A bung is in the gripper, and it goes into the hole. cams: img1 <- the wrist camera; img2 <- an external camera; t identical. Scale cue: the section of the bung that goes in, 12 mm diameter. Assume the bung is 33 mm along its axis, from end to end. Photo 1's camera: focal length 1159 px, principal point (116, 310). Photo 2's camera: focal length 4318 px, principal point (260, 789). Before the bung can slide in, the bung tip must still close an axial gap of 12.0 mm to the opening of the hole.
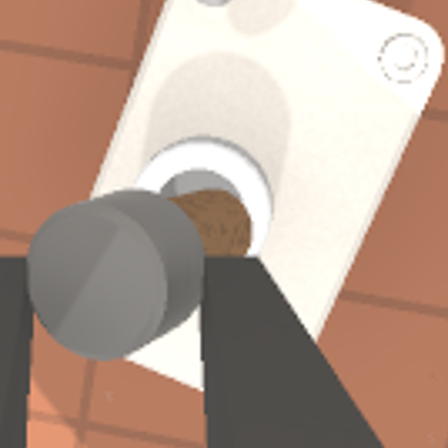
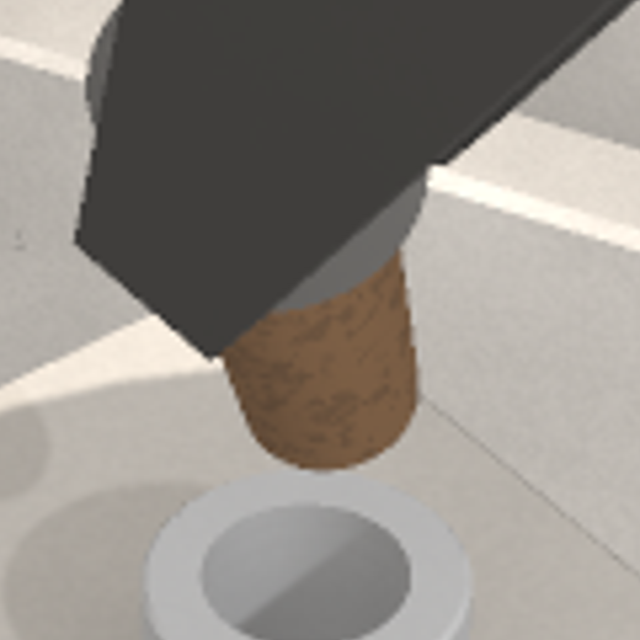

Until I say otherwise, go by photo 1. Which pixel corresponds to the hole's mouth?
(198, 214)

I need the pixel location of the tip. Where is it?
(214, 229)

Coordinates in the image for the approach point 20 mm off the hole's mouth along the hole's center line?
(185, 240)

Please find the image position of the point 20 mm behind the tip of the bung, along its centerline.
(145, 260)

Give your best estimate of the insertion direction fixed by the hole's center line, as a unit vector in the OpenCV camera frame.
[0.15, -0.24, 0.96]

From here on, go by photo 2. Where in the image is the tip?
(331, 394)

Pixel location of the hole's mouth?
(306, 575)

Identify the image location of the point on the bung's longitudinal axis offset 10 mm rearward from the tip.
(306, 301)

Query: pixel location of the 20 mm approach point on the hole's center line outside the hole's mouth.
(307, 316)

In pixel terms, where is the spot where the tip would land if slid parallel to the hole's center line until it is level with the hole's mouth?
(329, 545)

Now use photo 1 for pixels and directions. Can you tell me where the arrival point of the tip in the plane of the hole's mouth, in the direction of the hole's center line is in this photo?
(220, 214)

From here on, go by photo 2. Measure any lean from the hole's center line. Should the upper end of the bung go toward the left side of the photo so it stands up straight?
No

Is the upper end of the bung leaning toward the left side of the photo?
Yes

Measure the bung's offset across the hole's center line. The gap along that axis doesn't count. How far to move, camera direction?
2.6 mm toward the camera.

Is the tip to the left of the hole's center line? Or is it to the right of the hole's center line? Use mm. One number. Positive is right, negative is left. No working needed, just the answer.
1.4

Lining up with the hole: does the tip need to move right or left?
left

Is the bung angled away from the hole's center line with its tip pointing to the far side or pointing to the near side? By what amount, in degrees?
17° to the far side

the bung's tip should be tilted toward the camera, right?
yes

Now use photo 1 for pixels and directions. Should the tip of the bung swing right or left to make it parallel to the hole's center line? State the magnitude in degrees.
19° left
